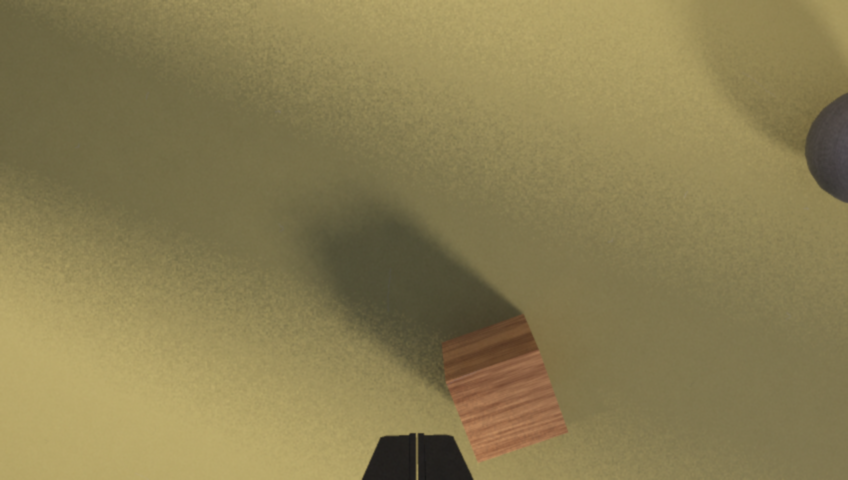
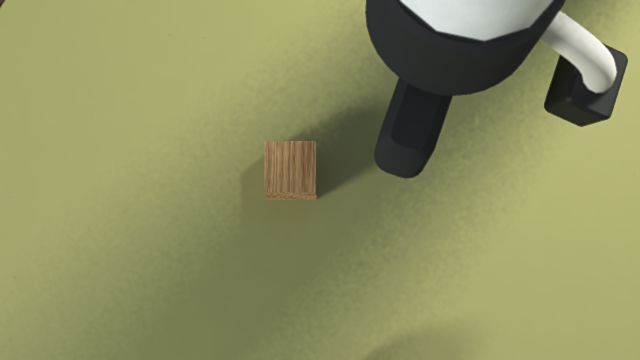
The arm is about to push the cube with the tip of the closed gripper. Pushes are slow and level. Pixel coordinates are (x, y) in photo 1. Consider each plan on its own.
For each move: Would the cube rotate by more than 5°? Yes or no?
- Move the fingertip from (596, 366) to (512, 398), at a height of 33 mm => No
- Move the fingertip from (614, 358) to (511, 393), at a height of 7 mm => Yes
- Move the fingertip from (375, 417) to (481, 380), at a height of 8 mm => No
